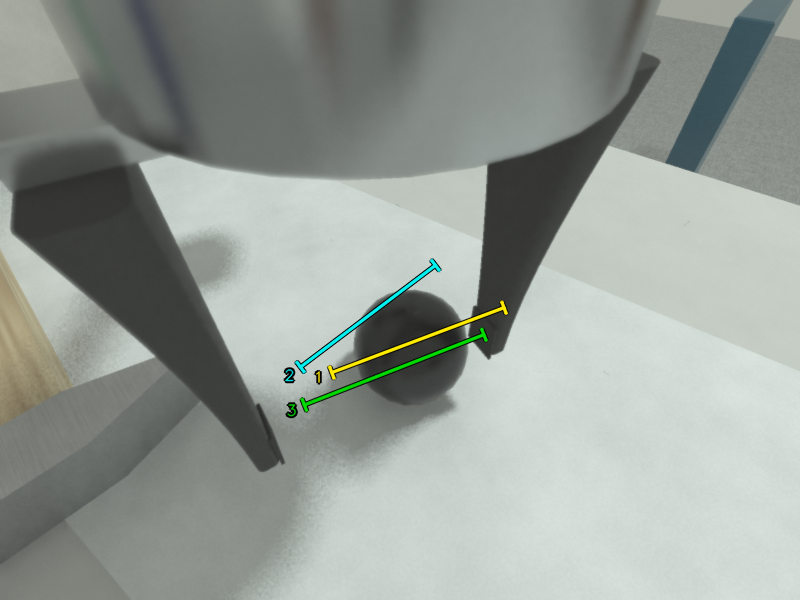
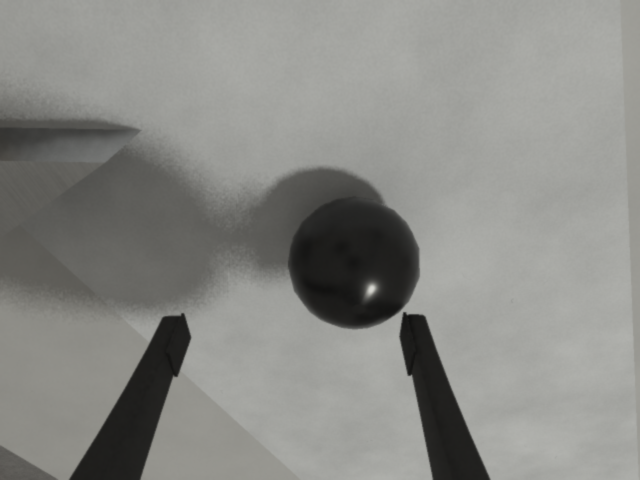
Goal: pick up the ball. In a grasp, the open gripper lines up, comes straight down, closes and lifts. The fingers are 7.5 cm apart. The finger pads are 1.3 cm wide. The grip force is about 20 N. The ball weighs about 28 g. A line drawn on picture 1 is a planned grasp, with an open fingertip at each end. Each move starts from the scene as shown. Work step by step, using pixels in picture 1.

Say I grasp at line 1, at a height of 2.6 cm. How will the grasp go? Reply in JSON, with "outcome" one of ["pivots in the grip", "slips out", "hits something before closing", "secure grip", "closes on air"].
Open fingertips: (331, 372) and (503, 307)
Way in: clear.
The fingers overlap it by 1.9 cm from their tips.
Width at the pads: 4.3 cm
Once gripped, the pads press on it about 10° from head-on.
Weight: about 28 g
Center of mass: (410, 346), 0.1 cm horizontally from the middle of where it's gripped
The pads can hold that.
Answer: {"outcome": "secure grip"}

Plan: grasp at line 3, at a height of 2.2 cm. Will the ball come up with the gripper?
Open fingertips: (304, 404) and (483, 334)
Way in: clear.
The fingers overlap it by 2.3 cm from their tips.
Width at the pads: 4.4 cm
Once gripped, the pads press on it head-on.
Weight: about 28 g
Center of mass: (410, 346), 0.7 cm horizontally from the middle of where it's gripped
The pads can hold that.
Answer: Yes.
